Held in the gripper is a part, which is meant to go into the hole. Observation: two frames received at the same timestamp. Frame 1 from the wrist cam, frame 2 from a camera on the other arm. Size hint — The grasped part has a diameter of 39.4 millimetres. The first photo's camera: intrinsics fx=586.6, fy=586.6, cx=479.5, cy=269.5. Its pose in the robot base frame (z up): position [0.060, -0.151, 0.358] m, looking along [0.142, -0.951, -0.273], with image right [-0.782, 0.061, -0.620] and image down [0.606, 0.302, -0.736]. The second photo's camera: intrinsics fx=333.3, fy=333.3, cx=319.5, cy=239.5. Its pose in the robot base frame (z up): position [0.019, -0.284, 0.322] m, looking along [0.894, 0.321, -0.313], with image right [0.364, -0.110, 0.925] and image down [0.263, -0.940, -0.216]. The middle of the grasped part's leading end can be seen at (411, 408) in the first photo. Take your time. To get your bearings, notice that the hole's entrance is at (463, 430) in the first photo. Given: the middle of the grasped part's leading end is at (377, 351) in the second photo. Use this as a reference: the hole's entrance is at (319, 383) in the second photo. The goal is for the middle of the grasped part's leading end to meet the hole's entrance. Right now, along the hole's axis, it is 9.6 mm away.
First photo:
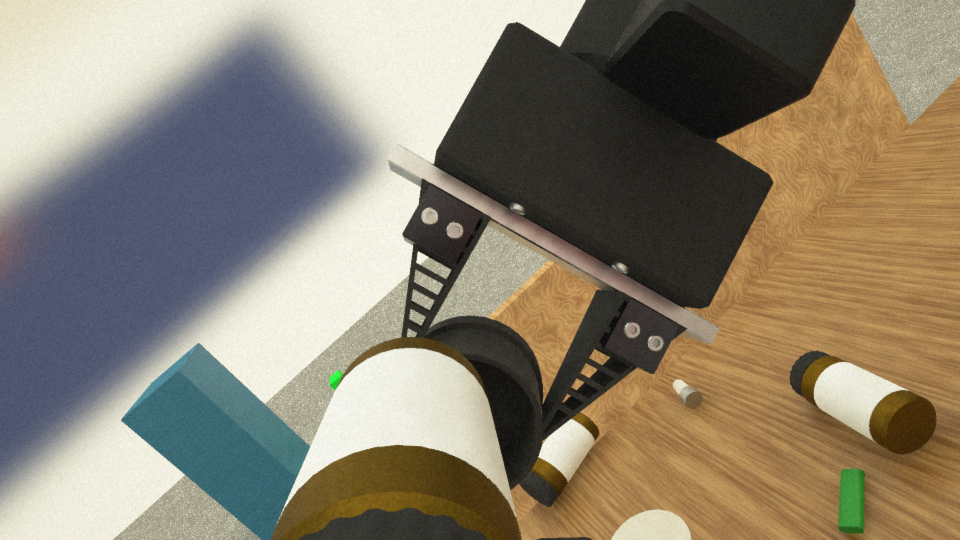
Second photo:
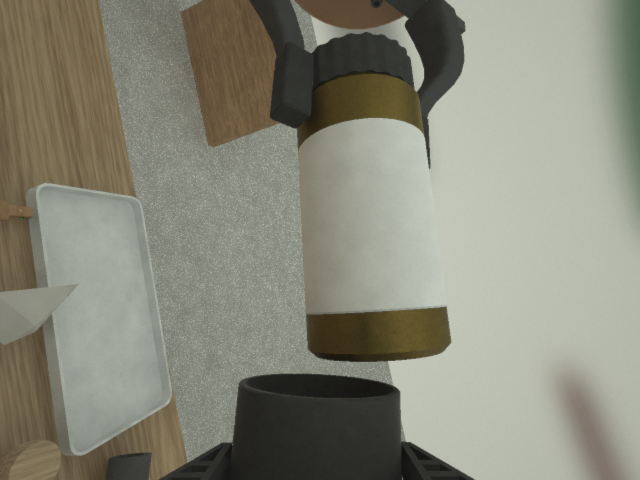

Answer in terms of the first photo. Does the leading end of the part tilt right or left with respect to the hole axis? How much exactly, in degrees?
left, 7°

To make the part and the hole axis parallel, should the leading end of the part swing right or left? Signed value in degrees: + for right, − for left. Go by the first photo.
7

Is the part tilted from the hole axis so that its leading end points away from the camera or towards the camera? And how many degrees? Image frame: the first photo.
away, 2°

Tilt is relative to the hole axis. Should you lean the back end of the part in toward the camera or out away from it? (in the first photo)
away

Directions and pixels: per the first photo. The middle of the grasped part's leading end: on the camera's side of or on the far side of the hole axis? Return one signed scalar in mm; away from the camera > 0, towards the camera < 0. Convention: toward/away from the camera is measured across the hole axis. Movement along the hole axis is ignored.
-6.7

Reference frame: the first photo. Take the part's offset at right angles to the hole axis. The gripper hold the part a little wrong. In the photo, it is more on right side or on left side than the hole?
Left side

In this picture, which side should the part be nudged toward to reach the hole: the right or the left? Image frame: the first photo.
It should be nudged toward the right.
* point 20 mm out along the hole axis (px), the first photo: (457, 466)
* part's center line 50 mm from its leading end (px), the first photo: (401, 523)
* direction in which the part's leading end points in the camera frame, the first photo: [-0.08, -0.17, 0.98]
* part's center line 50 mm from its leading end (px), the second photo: (362, 183)
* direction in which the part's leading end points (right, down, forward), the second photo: [0.06, 0.98, -0.20]
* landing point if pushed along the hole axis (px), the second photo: (377, 388)
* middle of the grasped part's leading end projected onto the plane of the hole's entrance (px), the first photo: (417, 394)
